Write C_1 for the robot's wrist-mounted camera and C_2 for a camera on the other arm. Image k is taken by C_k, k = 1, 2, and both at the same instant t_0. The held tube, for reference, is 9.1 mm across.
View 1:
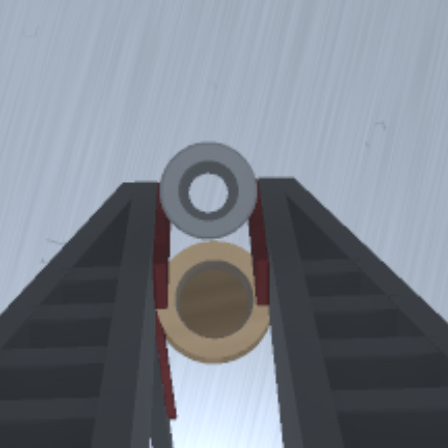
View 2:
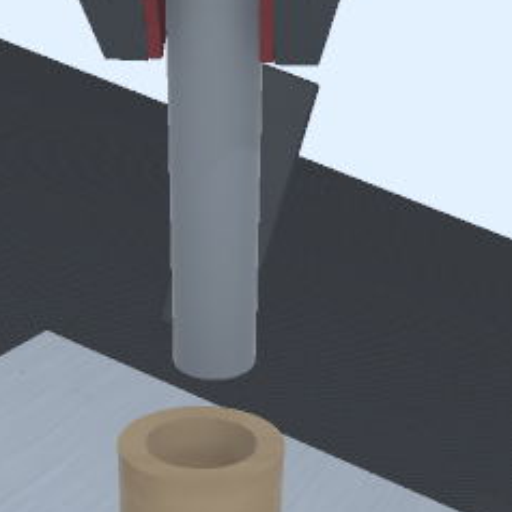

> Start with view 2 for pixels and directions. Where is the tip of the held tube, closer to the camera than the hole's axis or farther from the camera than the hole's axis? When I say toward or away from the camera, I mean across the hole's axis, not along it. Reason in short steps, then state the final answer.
Tip at [214, 358], hole at [201, 442]
Gap along the axis ≈ 2.6 mm
Pushed straight in, it lands at [214, 379]
Its miss has a component of 62.2 px farther from the camera
Scale that way ≈ 4.07 px/mm
Offset = 62.2 / 4.07 = 15.3 mm
=> Farther
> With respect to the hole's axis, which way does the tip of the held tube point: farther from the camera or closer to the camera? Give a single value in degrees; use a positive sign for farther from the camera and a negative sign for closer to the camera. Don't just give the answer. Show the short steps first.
If it were straight, the held tube would be seen about 67° from end-on
It's seen about 60° from end-on
Its back end leans 67 - 60 = 7° closer to the camera, so its tip points farther from the camera
=> +7
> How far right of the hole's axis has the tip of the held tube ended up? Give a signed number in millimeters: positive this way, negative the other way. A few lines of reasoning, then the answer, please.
Tip at [214, 358], hole at [201, 442]
Gap along the axis ≈ 2.6 mm
Pushed straight in, it lands at [214, 379]
Its miss has a component of 11.9 px right
Scale that way ≈ 9.32 px/mm
Offset = 11.9 / 9.32 = 1.3 mm
=> +1.3
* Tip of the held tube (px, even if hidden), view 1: [208, 192]
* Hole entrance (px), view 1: [214, 299]
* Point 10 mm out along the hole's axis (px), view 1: [214, 296]
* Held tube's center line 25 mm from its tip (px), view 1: [208, 192]
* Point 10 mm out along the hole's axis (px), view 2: [202, 350]
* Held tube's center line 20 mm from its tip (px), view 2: [214, 183]
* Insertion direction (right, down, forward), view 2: [-0.01, 0.84, 0.55]
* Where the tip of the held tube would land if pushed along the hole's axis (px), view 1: [208, 195]
